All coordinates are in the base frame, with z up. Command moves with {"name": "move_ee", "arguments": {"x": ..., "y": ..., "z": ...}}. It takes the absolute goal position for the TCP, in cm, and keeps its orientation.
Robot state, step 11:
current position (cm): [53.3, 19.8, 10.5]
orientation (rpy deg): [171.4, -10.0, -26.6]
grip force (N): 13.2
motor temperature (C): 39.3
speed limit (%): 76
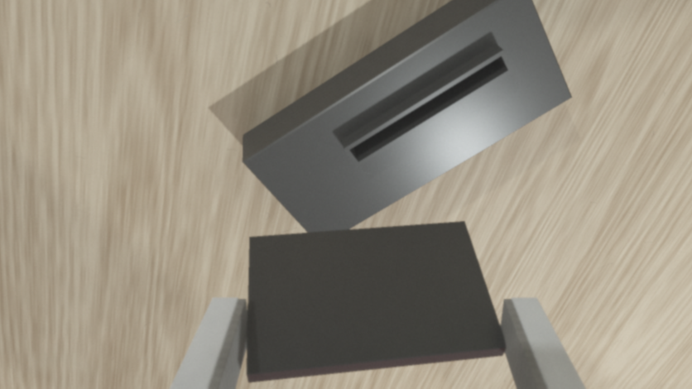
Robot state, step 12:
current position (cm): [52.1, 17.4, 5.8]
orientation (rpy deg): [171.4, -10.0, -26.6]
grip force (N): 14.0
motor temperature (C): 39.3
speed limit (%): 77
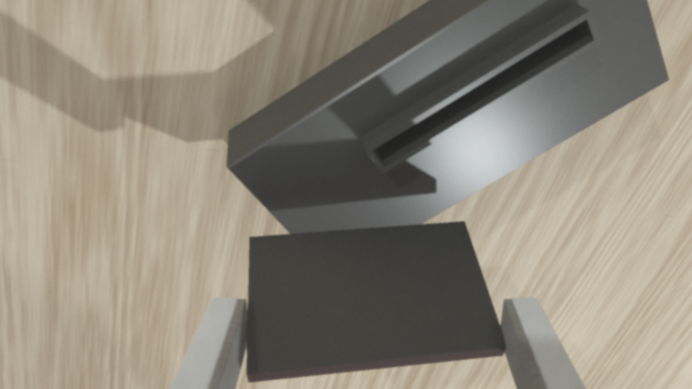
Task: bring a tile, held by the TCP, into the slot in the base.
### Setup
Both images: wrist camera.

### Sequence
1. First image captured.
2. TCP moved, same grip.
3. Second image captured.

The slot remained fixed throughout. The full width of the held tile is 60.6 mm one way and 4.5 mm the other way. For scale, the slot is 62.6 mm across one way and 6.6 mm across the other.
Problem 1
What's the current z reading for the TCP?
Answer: 5.8
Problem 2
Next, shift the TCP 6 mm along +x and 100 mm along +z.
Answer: {"name": "move_ee", "arguments": {"x": 52.7, "y": 17.4, "z": 15.8}}
